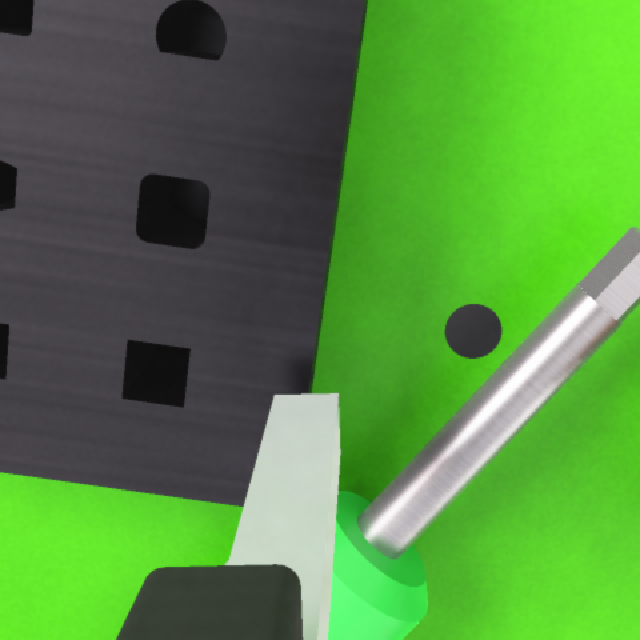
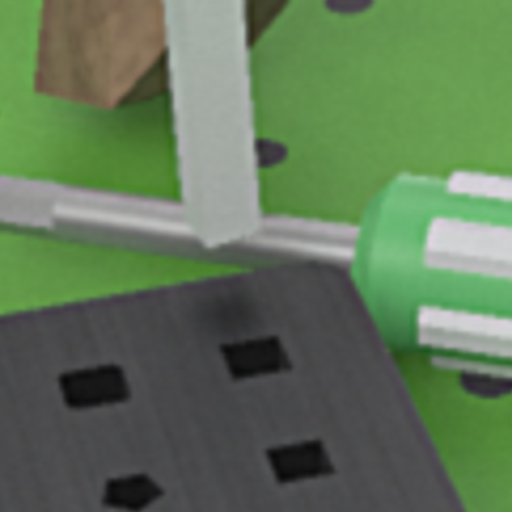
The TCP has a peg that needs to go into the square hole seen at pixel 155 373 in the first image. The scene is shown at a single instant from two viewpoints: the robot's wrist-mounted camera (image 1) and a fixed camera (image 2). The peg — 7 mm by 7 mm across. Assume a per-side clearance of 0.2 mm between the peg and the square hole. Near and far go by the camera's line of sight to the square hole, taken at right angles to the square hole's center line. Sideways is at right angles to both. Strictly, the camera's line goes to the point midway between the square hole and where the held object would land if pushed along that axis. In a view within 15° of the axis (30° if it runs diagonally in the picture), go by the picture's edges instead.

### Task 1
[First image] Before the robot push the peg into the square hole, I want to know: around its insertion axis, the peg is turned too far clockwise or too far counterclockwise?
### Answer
Too far counterclockwise
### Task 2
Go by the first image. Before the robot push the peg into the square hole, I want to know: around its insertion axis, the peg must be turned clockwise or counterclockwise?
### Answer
Clockwise
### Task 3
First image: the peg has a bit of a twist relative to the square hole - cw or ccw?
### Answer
ccw
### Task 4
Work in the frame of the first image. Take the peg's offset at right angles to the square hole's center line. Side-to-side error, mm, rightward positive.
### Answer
18.0 mm
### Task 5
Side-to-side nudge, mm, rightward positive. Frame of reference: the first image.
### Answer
-18.0 mm
